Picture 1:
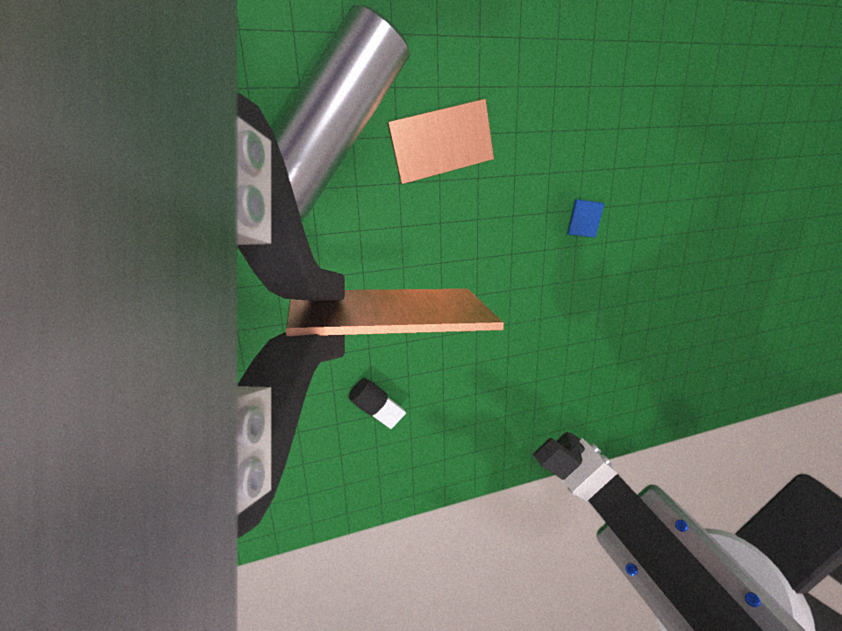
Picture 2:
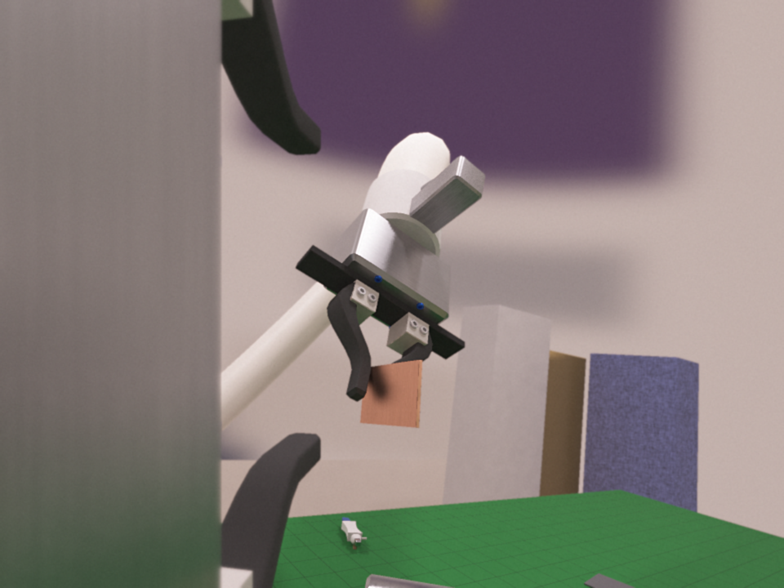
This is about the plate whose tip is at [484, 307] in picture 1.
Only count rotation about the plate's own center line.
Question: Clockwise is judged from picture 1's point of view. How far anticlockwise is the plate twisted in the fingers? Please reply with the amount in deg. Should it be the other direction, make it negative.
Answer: -20

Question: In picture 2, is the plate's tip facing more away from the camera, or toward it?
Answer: Toward
